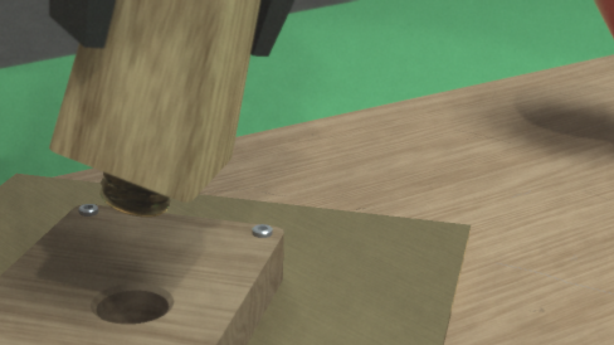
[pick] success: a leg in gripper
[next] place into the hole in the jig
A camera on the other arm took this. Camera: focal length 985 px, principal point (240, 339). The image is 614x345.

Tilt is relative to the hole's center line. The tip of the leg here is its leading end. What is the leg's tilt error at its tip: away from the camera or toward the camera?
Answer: The tip is off by 4° away from the camera.

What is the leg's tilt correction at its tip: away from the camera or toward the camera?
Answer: The tip needs 4° toward the camera.

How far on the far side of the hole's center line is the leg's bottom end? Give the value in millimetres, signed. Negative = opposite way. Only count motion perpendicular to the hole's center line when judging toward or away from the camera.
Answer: -1.3

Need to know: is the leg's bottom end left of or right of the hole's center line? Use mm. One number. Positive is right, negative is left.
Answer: +2.0

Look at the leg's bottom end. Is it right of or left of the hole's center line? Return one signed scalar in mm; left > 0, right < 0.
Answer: -2.0

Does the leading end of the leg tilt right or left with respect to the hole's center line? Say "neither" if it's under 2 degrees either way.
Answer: Left

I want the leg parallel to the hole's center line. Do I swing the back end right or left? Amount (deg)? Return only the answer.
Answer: Left, 15 degrees

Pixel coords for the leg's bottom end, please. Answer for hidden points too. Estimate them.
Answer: (133, 200)

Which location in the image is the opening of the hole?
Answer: (132, 303)

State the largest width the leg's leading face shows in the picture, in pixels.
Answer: 66 px

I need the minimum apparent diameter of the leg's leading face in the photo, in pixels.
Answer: 29 px

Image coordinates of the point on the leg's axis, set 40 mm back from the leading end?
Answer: (174, 24)

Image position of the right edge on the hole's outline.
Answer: (168, 300)

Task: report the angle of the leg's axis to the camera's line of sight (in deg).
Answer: 64 degrees

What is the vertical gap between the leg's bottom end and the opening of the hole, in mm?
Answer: 26.6 mm

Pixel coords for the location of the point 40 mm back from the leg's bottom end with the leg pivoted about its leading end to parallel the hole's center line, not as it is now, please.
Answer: (121, 15)

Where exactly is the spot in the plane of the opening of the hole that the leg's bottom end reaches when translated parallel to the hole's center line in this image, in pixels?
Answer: (141, 305)

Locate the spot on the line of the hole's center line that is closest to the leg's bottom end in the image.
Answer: (124, 198)

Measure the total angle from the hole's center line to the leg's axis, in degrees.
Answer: 16 degrees
